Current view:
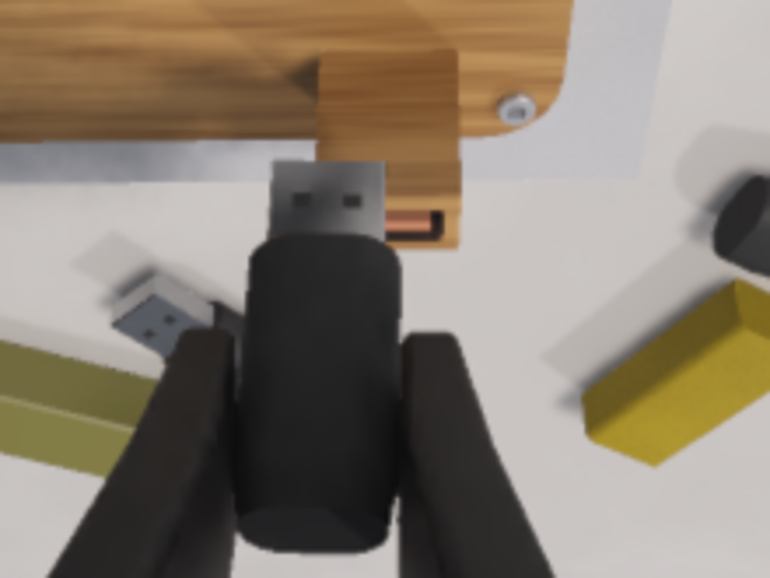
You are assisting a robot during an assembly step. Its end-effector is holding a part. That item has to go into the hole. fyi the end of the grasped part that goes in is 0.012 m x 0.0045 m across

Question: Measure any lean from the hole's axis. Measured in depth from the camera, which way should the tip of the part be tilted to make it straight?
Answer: Away from the camera

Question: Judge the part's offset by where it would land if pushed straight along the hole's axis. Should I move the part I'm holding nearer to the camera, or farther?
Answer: I should move it farther.

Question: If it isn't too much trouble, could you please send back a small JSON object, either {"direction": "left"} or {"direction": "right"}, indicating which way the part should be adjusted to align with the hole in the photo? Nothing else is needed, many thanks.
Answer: {"direction": "right"}

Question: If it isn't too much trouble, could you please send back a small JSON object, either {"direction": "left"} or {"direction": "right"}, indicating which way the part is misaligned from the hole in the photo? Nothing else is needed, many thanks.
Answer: {"direction": "left"}
